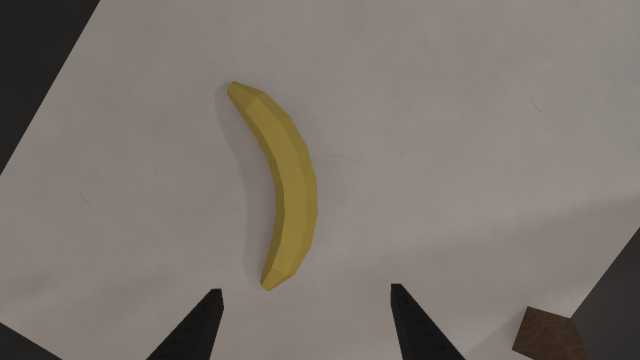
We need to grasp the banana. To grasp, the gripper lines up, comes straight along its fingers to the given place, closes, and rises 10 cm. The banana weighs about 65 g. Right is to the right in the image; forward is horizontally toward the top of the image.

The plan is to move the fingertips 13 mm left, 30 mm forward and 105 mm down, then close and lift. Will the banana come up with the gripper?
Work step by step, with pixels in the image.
Open fingertips: (239, 198) and (348, 194)
Their height above the table: 11 mm
Way in: clear.
The fingers overlap it by 17 mm from their tips.
Width at the pads: 28 mm
Once gripped, the pads press on it head-on.
Weight: about 65 g
Center of mass: (283, 185)
The pads can hold that.
Answer: Yes
